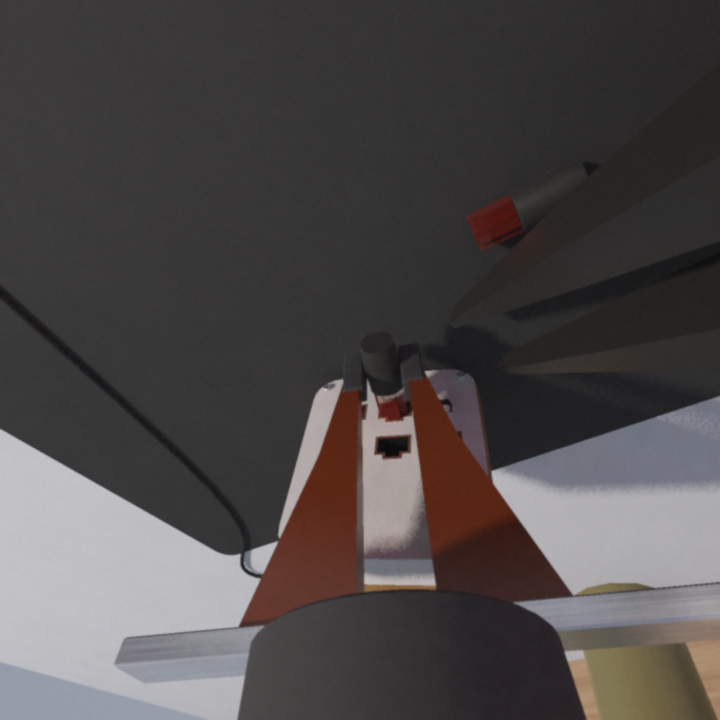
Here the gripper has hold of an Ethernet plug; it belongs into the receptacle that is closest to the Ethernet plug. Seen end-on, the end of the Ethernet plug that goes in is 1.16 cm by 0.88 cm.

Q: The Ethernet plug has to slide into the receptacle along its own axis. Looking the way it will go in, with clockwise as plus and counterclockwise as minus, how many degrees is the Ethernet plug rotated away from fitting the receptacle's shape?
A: -7°
